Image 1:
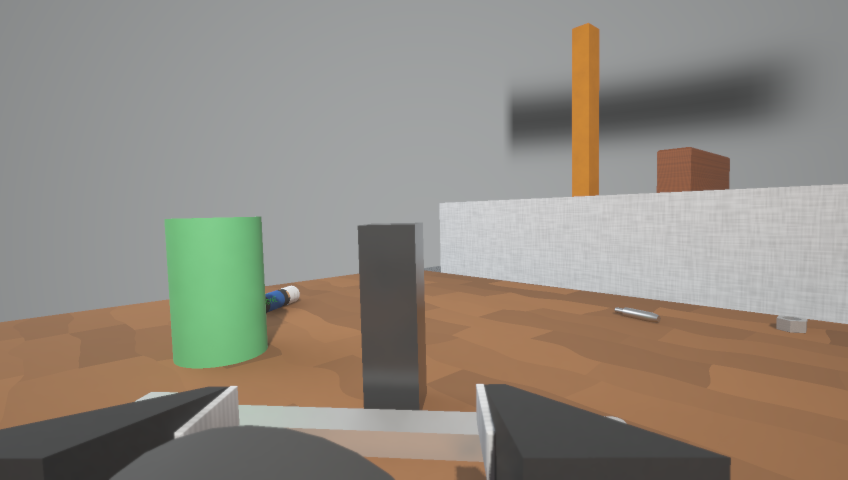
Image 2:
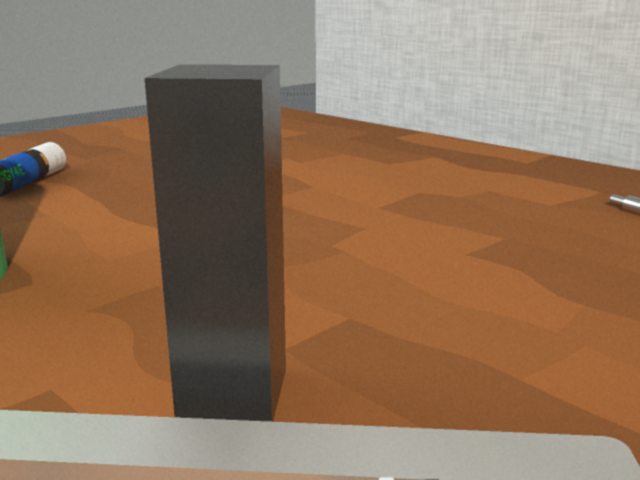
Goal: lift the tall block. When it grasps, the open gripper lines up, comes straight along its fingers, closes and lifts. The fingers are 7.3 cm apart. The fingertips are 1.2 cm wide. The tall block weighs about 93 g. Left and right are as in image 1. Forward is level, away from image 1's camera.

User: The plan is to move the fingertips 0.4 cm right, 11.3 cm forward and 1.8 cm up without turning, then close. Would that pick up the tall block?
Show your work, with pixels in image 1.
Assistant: Open fingertips: (330, 283) and (458, 281)
Their height above the table: 7.0 cm
Way in: clear.
The fingers overlap it by 2.0 cm from their tips.
Width at the pads: 3.1 cm
Once gripped, the pads press on it head-on.
Weight: about 93 g
Center of mass: (394, 315)
The pads can hold that.
Answer: Yes

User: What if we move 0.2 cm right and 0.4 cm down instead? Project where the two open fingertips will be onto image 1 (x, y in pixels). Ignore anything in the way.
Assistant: (246, 417) and (482, 415)
